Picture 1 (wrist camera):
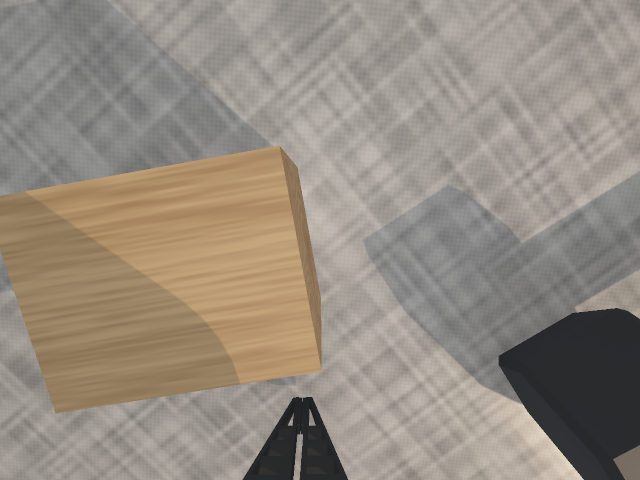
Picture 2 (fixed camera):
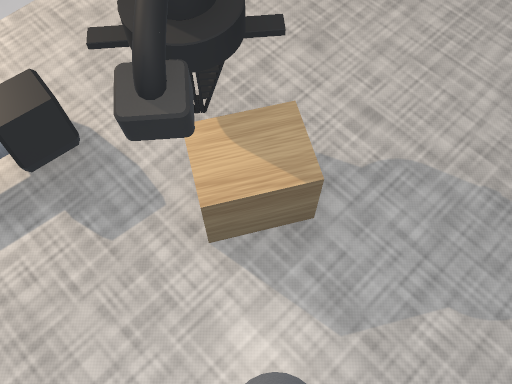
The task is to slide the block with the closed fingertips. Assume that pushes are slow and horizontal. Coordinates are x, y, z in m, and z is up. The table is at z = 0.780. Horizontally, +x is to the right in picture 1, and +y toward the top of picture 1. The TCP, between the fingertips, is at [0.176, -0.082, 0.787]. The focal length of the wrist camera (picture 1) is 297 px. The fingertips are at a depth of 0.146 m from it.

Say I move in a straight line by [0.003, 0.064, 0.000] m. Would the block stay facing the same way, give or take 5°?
No.

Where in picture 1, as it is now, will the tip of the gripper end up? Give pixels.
[308, 275]

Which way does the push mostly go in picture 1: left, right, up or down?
up

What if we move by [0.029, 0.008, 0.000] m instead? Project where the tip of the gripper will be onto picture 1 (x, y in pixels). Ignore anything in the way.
[363, 386]
